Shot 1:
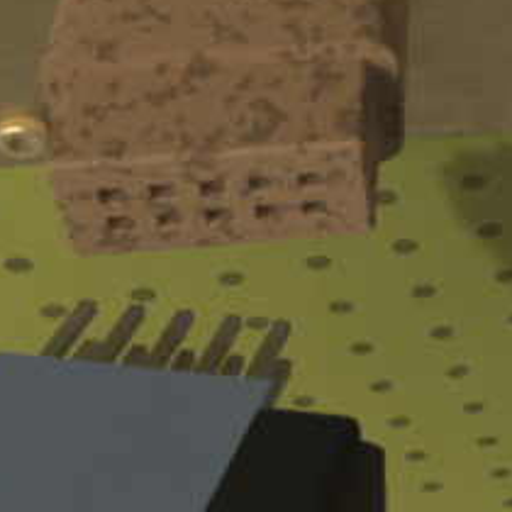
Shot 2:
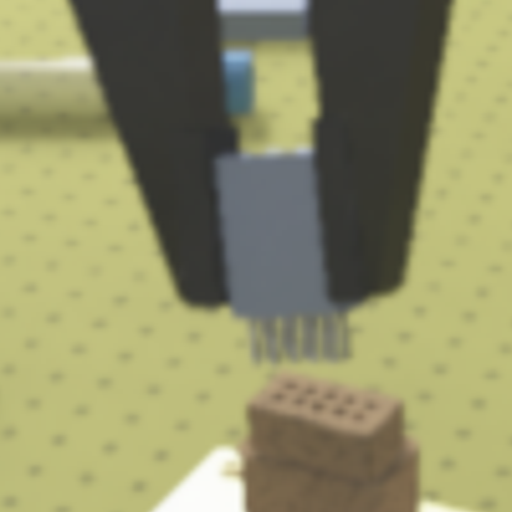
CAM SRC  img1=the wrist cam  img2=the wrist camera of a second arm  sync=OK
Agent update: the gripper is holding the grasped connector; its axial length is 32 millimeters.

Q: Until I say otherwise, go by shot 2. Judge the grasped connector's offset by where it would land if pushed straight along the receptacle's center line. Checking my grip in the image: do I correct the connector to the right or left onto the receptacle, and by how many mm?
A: Right, 3 mm
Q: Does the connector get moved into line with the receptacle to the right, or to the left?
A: right
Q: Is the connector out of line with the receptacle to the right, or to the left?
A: left
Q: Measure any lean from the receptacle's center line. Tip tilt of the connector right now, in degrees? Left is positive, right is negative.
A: -2°
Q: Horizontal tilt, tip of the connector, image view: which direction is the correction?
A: Left
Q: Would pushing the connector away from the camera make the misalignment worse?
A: No
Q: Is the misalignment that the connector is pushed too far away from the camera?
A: No
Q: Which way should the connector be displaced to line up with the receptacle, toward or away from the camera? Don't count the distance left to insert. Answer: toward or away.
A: away
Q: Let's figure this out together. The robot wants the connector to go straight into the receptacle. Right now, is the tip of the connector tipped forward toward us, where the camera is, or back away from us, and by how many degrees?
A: Forward toward us, 24 degrees.
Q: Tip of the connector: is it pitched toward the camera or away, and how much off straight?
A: Toward, 24°
